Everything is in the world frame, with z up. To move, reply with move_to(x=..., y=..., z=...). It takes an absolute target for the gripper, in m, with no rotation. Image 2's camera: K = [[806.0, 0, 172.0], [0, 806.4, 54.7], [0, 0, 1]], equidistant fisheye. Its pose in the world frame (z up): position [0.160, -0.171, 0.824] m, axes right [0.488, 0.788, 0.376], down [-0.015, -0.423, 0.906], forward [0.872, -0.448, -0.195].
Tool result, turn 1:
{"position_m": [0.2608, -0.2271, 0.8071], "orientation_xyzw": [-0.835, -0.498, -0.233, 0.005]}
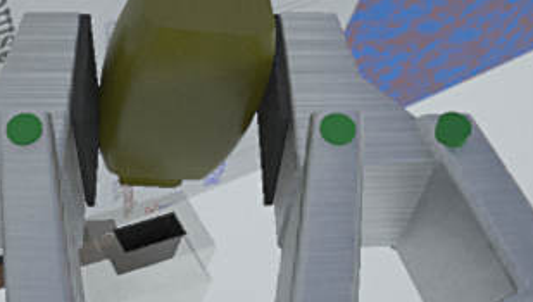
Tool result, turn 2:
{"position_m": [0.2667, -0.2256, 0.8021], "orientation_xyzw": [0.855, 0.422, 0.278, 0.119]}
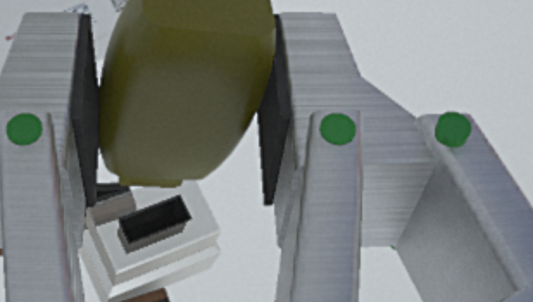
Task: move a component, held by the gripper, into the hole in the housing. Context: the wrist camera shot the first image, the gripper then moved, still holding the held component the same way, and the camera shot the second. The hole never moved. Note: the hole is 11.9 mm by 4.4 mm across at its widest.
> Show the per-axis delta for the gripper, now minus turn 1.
[0.0059, 0.0015, -0.0050]
